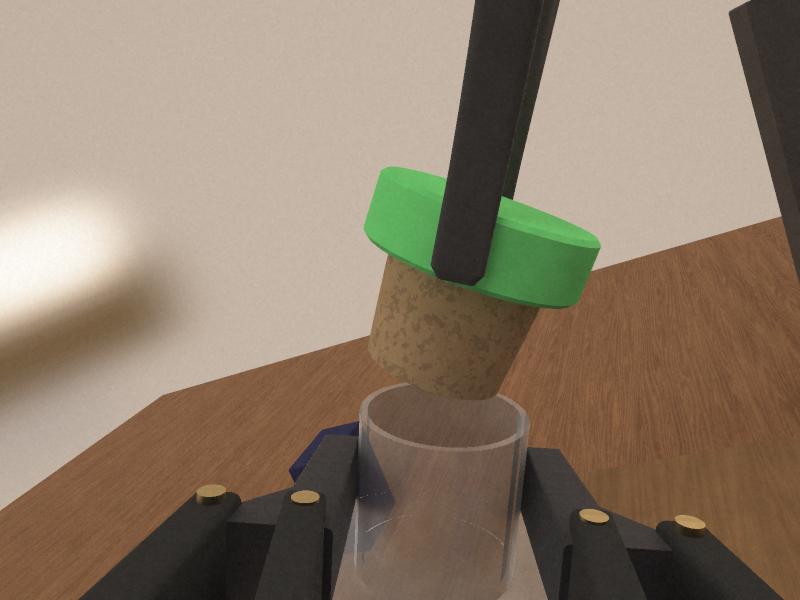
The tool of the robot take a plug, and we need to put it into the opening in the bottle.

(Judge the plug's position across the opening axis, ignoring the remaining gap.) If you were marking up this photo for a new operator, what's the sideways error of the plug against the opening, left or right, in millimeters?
Left, 2.9 mm
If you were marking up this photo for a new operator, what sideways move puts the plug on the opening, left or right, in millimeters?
Right, 2.9 mm
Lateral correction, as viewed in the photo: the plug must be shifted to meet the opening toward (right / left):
Right
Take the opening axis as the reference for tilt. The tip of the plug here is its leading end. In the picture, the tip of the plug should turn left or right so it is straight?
right
